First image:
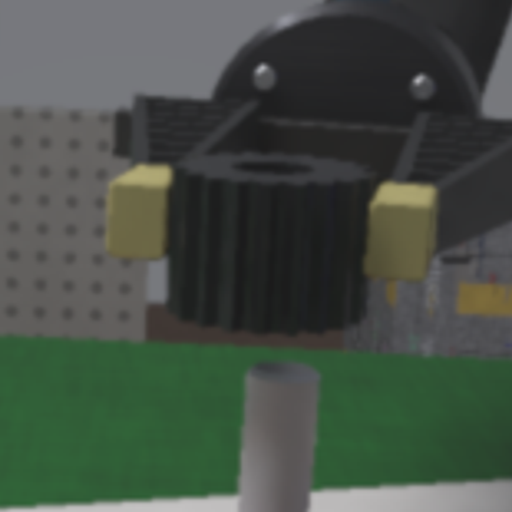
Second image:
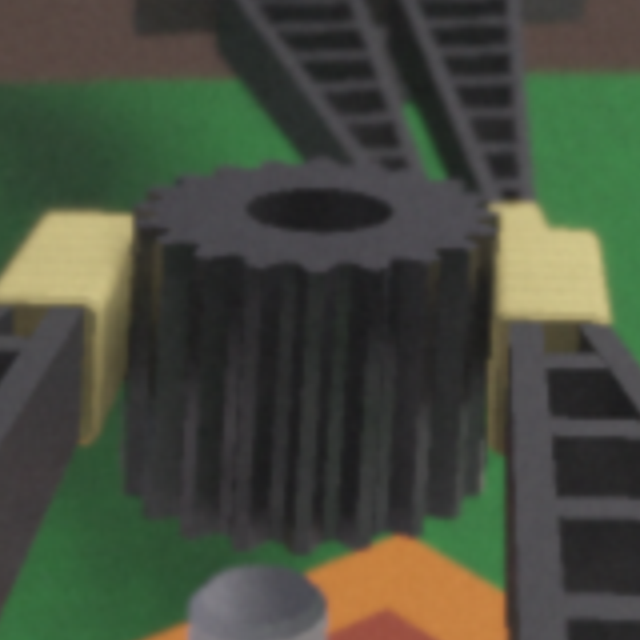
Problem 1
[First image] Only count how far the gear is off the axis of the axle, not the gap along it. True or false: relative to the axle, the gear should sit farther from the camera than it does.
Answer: True
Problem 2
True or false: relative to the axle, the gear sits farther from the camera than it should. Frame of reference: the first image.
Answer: False
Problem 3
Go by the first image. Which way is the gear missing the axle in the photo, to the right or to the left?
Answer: It's missing it to the left.
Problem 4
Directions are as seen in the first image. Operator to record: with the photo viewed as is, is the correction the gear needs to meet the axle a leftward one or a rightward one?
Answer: Rightward
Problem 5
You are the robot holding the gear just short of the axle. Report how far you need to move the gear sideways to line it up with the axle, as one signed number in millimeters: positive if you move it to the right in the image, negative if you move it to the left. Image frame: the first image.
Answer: +3.5 mm
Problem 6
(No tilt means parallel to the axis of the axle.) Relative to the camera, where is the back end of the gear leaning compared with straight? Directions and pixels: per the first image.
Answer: Toward the camera
